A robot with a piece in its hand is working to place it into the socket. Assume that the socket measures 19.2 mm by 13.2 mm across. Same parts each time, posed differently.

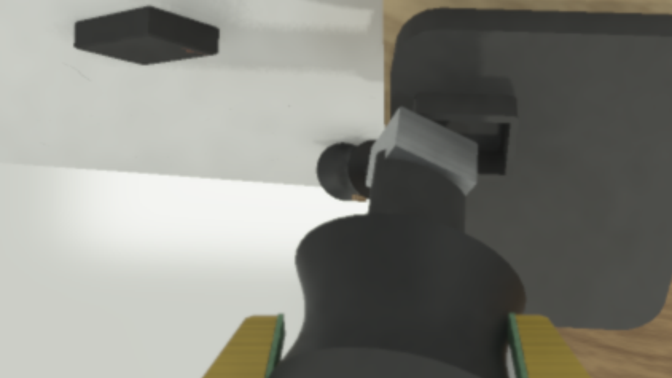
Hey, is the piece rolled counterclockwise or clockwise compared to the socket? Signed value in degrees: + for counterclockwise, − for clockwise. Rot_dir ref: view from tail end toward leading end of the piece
-29
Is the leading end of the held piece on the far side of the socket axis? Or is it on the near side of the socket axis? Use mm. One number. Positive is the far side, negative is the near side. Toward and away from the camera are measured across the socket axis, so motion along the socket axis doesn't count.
-1.8
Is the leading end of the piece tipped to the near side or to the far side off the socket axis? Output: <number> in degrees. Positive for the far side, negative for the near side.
-9
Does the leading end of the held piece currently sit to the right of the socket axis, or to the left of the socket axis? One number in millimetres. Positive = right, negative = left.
-8.5
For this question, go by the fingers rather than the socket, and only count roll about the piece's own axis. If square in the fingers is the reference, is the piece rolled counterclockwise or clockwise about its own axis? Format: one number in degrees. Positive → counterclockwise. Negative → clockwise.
-28
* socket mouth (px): (463, 148)
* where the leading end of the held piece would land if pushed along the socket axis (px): (424, 139)
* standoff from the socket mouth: 1.7 mm

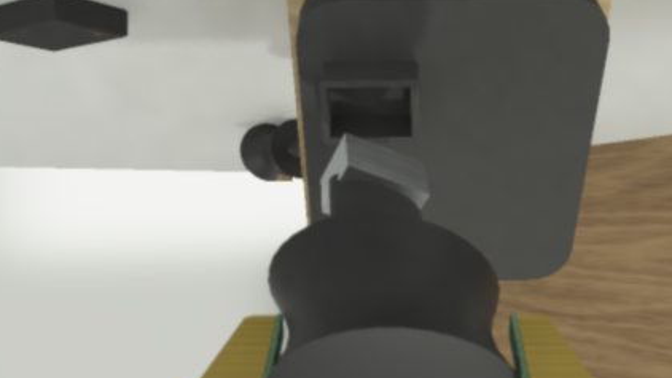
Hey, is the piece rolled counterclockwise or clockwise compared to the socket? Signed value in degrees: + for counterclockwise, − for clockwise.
-27
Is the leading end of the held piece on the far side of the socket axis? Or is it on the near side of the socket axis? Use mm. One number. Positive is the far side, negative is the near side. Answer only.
6.2
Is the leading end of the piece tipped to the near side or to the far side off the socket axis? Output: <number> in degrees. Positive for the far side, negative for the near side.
0
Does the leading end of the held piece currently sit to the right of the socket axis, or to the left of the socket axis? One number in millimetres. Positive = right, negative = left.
0.2
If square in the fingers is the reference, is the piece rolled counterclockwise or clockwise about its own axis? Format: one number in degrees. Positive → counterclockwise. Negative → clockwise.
-27
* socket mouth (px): (370, 113)
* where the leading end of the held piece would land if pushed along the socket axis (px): (371, 136)
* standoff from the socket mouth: 13.5 mm

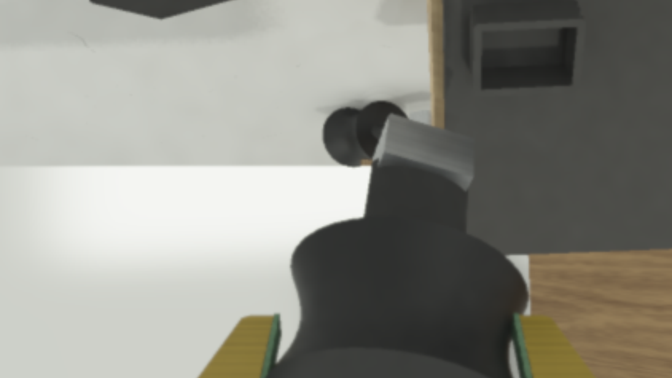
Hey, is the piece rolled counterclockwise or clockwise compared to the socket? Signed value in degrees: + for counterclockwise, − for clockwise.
-20
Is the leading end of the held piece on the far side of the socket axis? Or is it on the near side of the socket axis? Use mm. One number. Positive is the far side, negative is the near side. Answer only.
13.7
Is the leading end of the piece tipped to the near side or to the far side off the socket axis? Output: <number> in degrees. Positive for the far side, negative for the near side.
-6
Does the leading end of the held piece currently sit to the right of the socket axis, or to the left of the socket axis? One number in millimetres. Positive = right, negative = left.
-24.4
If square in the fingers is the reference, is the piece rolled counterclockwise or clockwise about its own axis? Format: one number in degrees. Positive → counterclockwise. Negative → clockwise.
-17
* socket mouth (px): (527, 59)
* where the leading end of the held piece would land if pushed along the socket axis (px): (422, 134)
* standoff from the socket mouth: 5.0 mm

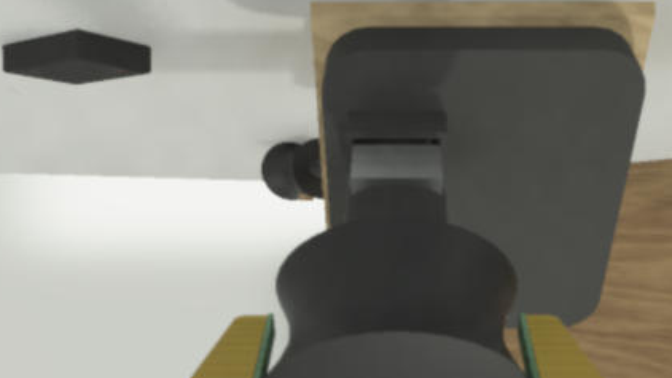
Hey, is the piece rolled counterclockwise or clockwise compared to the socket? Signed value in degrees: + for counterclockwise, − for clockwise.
0
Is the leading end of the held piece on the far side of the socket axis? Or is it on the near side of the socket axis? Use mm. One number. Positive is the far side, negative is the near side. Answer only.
0.0
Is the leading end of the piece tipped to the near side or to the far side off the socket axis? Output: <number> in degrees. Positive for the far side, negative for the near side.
0
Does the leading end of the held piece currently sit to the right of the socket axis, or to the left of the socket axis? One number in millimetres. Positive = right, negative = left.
0.0
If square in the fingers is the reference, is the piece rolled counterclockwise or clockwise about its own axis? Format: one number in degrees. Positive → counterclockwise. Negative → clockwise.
0
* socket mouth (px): (396, 164)
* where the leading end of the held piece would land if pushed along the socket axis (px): (396, 164)
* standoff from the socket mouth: 1.6 mm

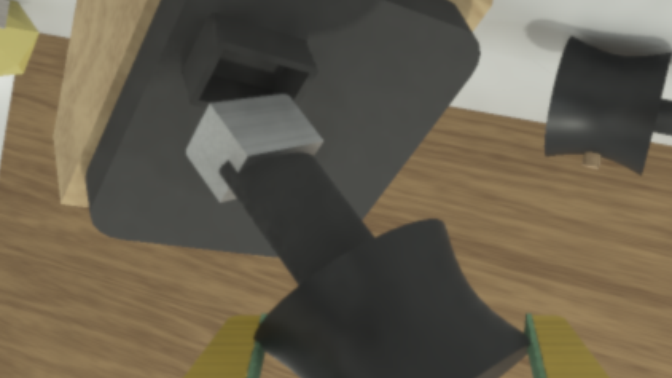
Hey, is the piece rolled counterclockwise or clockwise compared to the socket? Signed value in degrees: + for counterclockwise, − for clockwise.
3
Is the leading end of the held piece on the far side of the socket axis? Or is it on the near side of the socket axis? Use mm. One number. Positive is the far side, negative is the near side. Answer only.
-4.2
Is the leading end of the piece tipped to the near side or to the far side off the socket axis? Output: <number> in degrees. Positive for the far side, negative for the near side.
-16
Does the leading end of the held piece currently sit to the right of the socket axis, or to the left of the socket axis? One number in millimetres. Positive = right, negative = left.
-5.6
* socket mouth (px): (254, 86)
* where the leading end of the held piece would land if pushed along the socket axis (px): (223, 78)
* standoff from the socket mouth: 12.4 mm

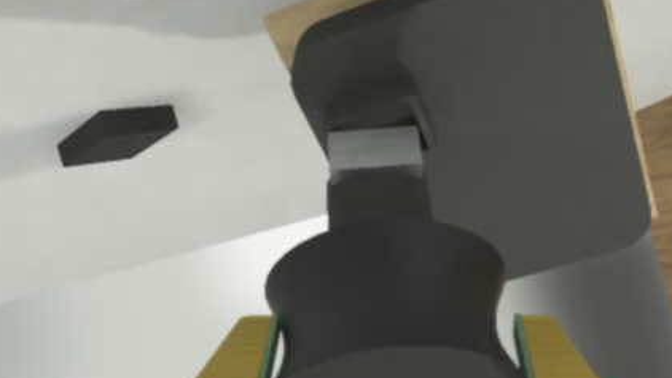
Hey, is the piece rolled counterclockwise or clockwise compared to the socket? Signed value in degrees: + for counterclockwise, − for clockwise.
-19
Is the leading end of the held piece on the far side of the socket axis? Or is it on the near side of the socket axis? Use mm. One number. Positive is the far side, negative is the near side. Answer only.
-2.4
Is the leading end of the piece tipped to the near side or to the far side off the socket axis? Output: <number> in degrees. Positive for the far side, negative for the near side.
-5
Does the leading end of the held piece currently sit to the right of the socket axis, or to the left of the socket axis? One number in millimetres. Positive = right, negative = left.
-1.2
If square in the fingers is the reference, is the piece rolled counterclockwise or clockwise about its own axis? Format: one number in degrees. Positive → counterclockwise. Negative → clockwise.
2
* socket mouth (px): (380, 139)
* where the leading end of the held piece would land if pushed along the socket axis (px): (375, 129)
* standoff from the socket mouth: 9.1 mm

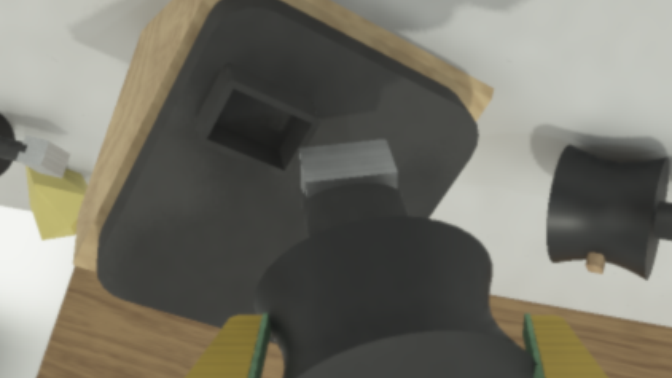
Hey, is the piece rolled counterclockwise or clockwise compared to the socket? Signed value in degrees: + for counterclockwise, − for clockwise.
33
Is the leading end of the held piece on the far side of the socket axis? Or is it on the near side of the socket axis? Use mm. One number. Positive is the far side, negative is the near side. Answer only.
9.4
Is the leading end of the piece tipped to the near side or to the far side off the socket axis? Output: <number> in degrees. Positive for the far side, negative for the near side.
-4
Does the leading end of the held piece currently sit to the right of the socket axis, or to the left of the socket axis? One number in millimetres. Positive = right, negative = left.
14.9
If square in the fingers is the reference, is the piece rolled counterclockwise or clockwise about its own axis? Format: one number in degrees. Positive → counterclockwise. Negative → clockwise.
-1
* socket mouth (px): (260, 131)
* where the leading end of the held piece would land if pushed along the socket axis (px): (335, 146)
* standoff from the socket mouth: 9.3 mm

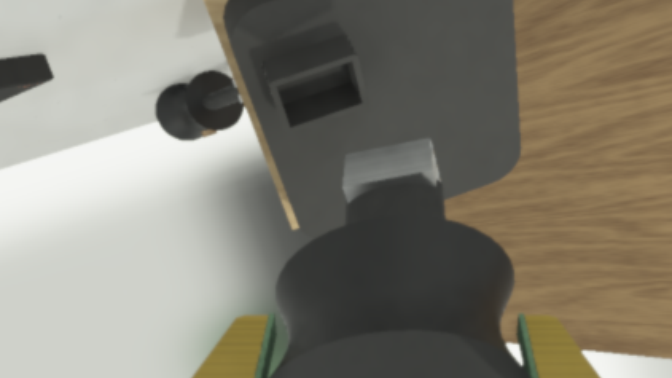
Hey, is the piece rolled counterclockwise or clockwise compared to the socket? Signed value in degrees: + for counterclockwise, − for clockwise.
2
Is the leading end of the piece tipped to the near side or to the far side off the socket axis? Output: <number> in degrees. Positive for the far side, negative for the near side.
13
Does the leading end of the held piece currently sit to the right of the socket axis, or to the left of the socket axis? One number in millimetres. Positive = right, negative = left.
8.6
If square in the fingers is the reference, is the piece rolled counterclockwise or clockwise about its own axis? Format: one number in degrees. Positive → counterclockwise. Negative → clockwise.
13
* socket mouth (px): (320, 95)
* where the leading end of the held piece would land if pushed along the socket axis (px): (354, 85)
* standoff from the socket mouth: 32.3 mm
